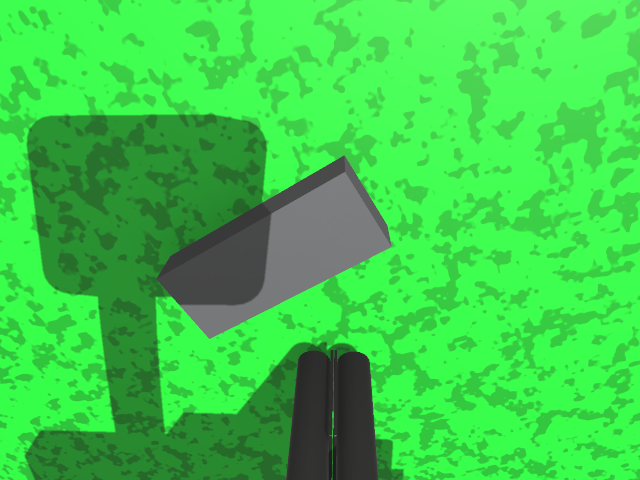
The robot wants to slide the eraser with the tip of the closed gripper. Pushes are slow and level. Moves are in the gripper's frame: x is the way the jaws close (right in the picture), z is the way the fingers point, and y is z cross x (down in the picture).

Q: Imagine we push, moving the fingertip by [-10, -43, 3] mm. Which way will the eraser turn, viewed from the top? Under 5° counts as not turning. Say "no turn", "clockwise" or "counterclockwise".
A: counterclockwise

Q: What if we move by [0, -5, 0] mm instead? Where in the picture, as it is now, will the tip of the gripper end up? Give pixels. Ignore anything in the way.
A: [333, 361]

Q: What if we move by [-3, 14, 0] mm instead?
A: [323, 410]
